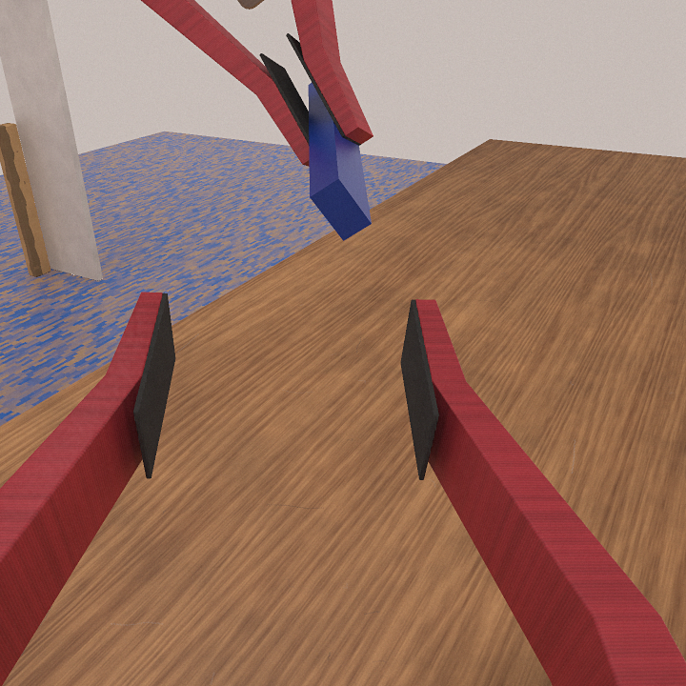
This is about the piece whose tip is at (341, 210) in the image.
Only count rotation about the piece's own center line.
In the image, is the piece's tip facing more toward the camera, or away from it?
toward
